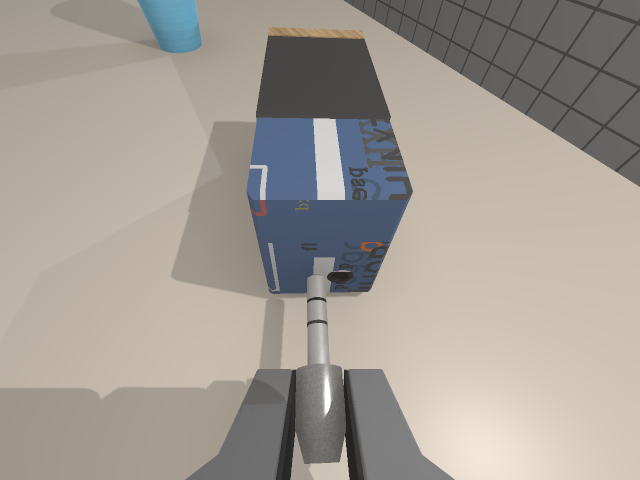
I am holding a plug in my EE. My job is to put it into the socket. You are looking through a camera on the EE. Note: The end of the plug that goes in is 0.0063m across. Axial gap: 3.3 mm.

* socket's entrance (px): (340, 276)
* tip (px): (315, 277)
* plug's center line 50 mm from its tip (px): (321, 459)
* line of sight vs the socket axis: 62°
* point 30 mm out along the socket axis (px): (348, 362)
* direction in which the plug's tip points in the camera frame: [-0.04, -0.79, 0.61]
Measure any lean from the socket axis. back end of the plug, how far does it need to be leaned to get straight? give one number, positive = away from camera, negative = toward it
+2°
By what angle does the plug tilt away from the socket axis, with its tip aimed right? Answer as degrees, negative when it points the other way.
0
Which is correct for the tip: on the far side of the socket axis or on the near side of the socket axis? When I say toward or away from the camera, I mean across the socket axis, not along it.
near side
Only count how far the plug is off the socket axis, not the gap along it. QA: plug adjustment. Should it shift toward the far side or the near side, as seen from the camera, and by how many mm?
Far side, 7 mm
